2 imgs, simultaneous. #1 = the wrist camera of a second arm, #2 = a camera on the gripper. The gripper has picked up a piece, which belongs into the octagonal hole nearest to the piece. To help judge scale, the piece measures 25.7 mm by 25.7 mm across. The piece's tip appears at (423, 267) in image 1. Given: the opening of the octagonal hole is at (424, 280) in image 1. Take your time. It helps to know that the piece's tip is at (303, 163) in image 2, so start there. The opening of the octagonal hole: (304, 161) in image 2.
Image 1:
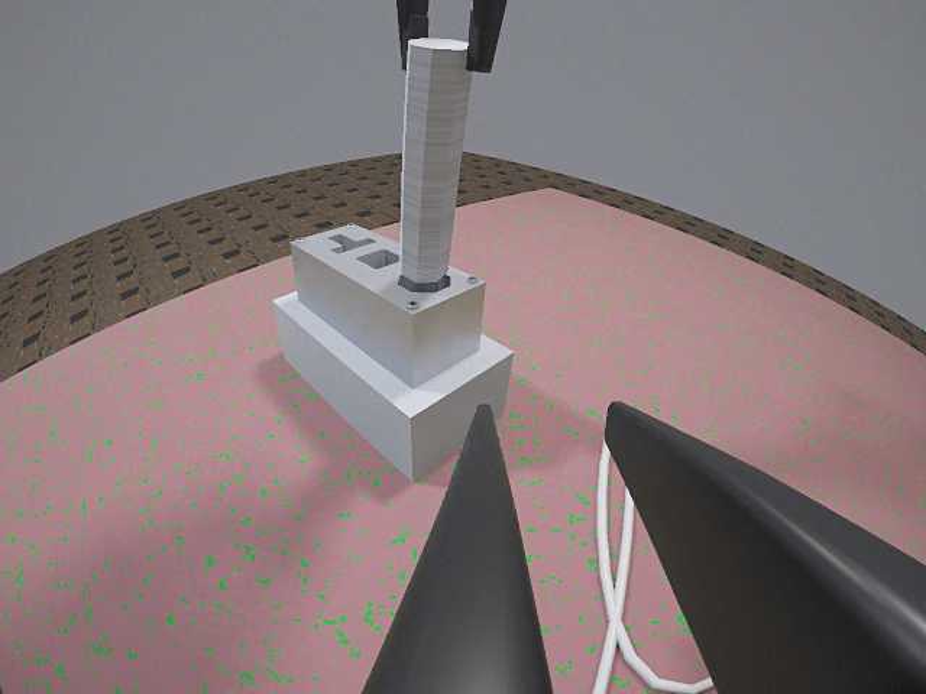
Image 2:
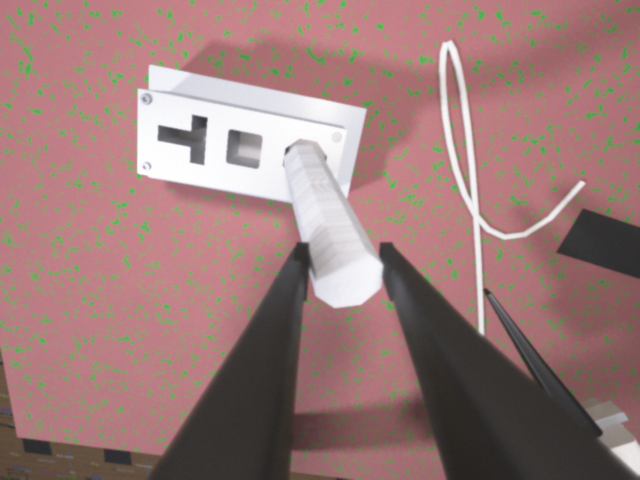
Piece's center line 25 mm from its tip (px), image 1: (426, 230)
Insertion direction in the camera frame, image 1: [-0.06, 0.81, 0.58]
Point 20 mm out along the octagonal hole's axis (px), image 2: (303, 166)
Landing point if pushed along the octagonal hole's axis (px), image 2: (304, 161)
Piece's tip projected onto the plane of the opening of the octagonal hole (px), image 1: (423, 280)
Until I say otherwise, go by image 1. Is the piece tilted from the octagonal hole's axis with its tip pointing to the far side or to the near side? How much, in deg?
Far side, 16°
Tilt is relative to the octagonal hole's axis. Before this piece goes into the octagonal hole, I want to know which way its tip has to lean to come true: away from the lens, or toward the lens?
Toward the lens
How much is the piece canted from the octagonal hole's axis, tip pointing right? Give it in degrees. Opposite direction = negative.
-2
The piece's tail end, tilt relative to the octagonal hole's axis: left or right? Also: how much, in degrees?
Right, 2°
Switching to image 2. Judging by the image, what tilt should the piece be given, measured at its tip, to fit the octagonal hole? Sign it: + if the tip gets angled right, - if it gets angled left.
11°
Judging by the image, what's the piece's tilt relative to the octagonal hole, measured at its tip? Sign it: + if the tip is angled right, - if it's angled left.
-11°
